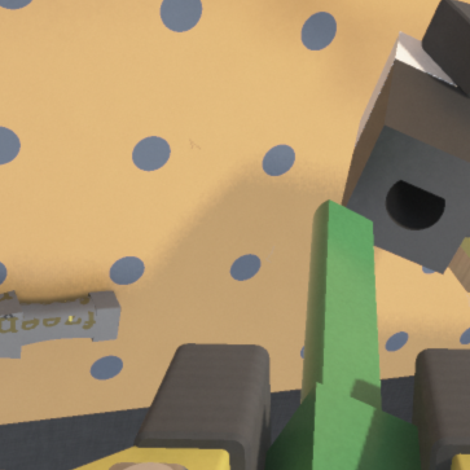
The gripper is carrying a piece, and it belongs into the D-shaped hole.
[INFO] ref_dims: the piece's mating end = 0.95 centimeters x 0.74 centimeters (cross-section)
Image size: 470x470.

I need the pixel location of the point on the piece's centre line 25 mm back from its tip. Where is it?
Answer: (341, 314)
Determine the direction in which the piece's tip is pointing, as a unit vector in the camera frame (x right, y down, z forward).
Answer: [0.00, -0.61, 0.79]
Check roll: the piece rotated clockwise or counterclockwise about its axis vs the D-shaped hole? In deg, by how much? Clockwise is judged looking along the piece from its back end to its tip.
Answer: 7° clockwise
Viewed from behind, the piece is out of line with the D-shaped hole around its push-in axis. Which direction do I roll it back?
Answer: Counterclockwise
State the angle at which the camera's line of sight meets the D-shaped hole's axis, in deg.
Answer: 27
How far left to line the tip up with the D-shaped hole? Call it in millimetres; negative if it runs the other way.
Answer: -11.1
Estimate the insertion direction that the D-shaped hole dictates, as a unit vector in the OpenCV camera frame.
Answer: [0.10, -0.60, 0.79]
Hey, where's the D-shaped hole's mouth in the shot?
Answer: (415, 203)
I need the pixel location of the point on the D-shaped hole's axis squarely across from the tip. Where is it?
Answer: (412, 232)
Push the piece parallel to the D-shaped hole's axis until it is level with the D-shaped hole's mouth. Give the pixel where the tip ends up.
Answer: (348, 195)
